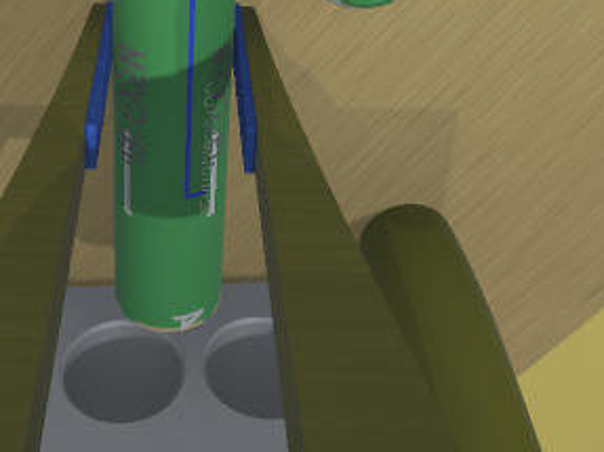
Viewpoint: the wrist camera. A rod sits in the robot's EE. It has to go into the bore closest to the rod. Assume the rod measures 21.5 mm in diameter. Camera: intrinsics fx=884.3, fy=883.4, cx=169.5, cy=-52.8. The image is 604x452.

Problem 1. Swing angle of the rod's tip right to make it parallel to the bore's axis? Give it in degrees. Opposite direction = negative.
0.9
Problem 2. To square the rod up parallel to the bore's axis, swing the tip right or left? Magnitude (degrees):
right, 0.9°
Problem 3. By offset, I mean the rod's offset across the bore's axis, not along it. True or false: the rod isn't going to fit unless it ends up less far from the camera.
True
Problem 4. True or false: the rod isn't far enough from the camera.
False
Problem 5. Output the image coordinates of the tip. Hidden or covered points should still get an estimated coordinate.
(167, 298)
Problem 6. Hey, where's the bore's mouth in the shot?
(122, 368)
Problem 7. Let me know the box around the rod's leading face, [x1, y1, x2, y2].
[124, 267, 210, 331]
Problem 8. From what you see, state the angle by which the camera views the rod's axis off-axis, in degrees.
46.3°
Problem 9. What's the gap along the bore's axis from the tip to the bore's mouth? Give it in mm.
14.5 mm
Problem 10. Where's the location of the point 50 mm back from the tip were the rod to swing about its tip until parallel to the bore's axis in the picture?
(167, 83)
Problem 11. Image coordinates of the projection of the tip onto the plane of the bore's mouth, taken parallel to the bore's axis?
(167, 352)
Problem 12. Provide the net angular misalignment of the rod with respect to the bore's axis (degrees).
0.9°
